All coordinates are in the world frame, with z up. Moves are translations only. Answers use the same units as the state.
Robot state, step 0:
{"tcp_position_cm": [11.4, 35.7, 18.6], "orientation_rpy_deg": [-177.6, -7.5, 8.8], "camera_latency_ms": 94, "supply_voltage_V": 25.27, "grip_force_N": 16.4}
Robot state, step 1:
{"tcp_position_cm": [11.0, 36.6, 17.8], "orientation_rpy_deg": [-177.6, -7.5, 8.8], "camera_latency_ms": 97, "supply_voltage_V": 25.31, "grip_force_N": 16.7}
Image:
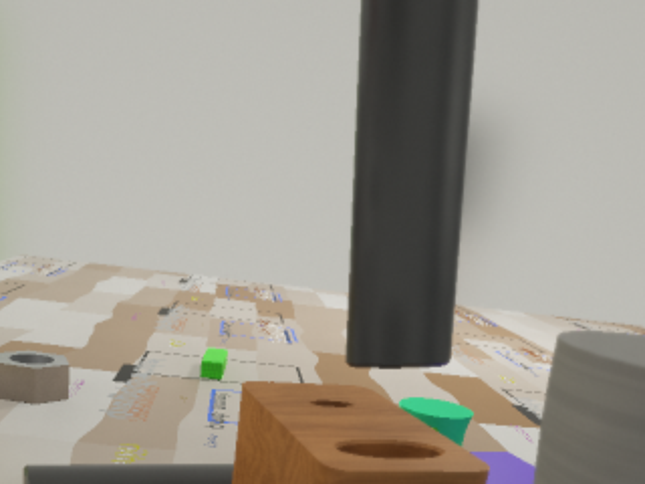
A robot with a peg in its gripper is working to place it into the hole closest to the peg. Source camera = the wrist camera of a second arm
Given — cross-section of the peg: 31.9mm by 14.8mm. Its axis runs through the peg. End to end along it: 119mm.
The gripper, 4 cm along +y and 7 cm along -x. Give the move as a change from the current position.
[-7.0, 4.0, 0.0]
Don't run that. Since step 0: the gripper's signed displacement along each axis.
[-0.4, 0.9, -0.8]
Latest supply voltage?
25.31 V
